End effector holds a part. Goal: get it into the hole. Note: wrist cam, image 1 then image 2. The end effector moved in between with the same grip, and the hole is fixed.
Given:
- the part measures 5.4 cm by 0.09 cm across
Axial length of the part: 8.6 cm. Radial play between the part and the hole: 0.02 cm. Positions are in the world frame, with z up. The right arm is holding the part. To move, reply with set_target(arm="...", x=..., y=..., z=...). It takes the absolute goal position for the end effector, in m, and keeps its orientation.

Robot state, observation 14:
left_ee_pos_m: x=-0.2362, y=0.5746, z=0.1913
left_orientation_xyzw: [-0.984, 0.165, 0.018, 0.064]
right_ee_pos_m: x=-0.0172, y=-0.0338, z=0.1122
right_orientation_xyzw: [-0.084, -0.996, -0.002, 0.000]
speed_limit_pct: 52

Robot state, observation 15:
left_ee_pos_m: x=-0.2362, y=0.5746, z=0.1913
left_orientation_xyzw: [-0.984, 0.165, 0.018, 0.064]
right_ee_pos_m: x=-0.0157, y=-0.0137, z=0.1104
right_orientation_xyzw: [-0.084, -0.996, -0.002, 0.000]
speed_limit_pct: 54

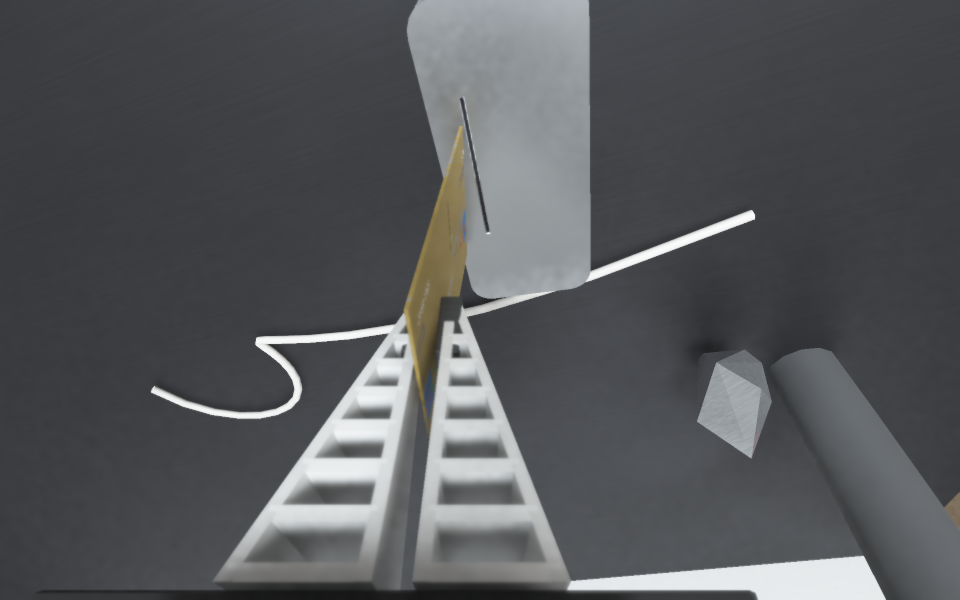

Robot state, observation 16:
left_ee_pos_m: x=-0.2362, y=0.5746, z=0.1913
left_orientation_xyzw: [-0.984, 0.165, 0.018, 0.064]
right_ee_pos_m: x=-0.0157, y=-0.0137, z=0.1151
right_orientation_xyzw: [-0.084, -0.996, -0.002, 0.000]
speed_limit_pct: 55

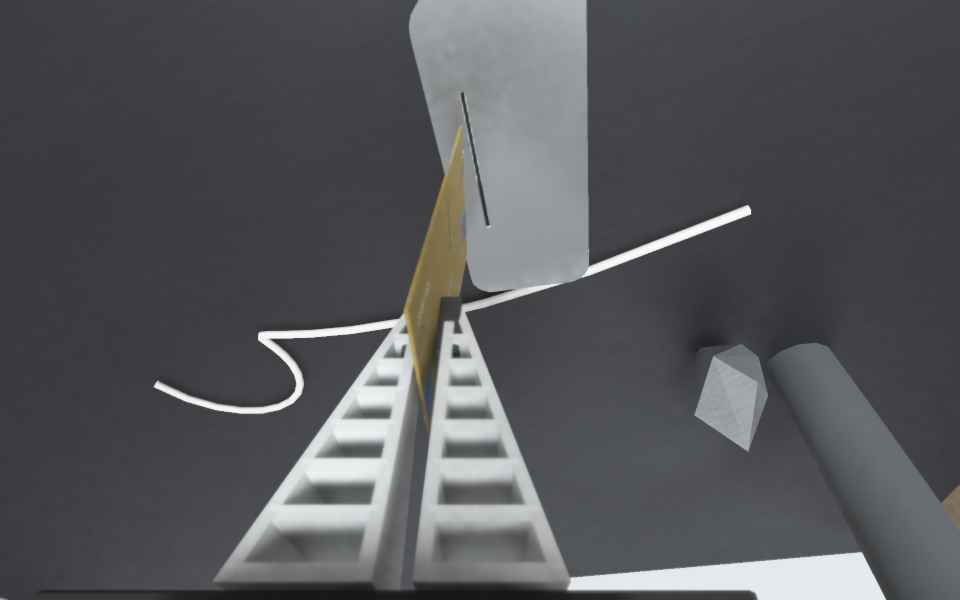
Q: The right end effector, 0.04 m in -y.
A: set_target(arm="right", x=-0.0157, y=-0.0537, z=0.1151)

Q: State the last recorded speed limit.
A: 55%

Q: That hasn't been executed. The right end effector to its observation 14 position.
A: set_target(arm="right", x=-0.0172, y=-0.0338, z=0.1122)
